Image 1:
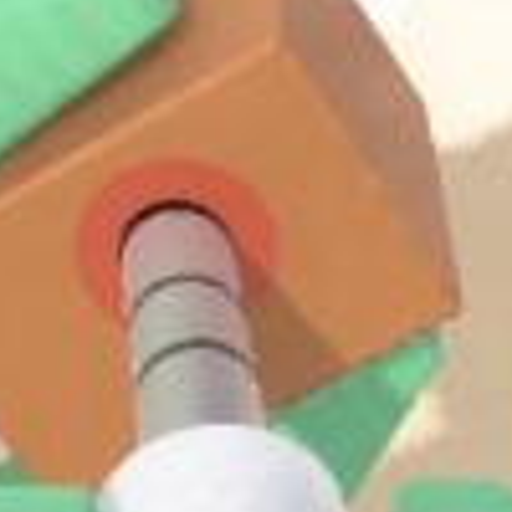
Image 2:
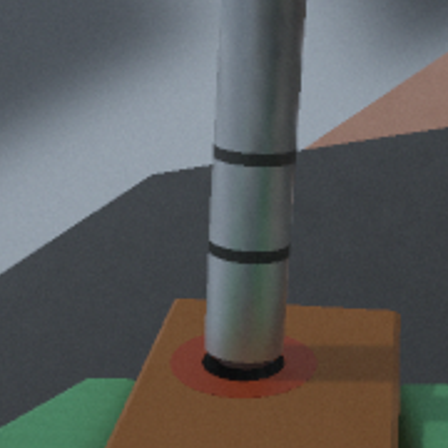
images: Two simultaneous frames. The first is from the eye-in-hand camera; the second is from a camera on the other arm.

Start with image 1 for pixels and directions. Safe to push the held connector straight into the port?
Not yet. Swing the held connector's rear end 5° left, pivoting on its tip. Then slide it straight in.
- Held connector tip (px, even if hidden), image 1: (176,254)
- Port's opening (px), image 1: (176,251)
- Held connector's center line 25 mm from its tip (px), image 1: (209,480)
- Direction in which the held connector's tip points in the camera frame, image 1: [-0.12, -0.37, 0.92]
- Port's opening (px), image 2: (243,362)
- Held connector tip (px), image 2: (243,358)
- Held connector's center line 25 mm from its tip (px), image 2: (261,46)
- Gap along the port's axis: 0.4 mm
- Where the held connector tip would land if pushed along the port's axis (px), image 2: (243,362)
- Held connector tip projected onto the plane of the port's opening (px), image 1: (176,251)
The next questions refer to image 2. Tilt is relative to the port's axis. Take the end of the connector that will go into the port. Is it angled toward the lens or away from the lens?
Toward the lens
